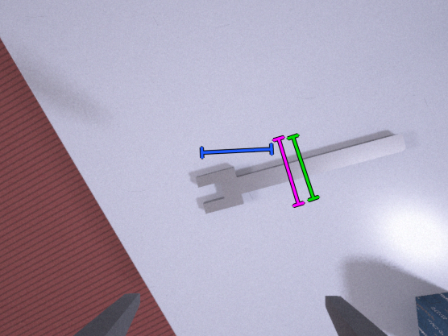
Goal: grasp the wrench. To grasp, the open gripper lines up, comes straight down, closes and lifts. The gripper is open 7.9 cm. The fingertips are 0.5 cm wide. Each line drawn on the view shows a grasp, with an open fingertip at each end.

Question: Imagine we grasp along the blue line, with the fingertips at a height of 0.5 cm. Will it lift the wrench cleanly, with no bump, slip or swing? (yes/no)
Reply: no
